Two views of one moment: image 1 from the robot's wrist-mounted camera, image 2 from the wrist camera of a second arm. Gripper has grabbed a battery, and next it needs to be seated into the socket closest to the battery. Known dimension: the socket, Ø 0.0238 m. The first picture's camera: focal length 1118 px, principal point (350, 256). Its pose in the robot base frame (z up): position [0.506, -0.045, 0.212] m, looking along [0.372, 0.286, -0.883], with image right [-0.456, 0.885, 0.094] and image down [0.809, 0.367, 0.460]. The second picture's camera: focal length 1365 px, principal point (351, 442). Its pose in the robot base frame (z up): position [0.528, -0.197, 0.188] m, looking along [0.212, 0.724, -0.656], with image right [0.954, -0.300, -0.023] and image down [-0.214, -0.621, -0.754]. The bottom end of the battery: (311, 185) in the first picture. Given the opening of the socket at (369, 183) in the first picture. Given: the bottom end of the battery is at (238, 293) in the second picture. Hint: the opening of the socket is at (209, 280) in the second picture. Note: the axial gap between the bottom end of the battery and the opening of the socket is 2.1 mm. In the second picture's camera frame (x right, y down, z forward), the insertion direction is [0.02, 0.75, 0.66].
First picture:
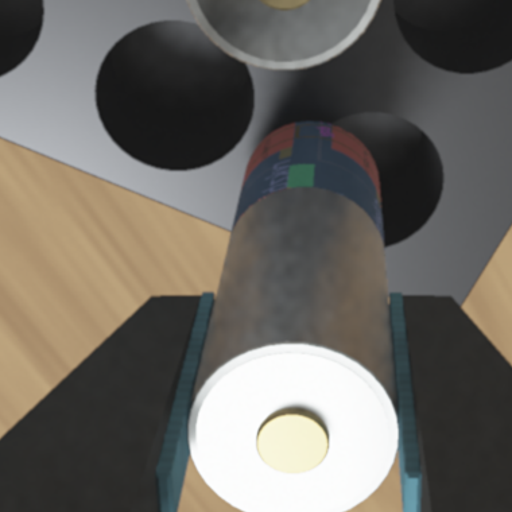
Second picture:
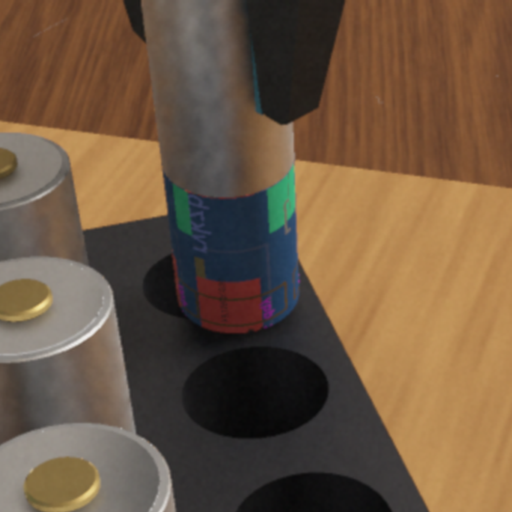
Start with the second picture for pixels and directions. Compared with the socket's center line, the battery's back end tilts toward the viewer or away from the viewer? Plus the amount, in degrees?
6° toward

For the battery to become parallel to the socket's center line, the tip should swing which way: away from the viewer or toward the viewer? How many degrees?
6° toward
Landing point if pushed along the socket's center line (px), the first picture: (310, 179)
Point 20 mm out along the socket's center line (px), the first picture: (385, 239)

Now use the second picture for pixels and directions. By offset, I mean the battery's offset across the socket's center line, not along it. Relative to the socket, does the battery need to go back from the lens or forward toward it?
Back from the lens, 8.0 mm.

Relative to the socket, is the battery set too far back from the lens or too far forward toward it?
Too far forward toward the lens, 8.0 mm.
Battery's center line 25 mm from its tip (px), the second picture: (229, 174)
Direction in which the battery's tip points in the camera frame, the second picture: [0.00, 0.68, 0.73]
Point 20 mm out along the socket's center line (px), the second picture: (198, 182)
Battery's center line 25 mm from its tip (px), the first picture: (306, 251)
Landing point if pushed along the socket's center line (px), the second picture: (239, 303)

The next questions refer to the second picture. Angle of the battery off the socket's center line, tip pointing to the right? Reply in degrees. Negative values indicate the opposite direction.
-1
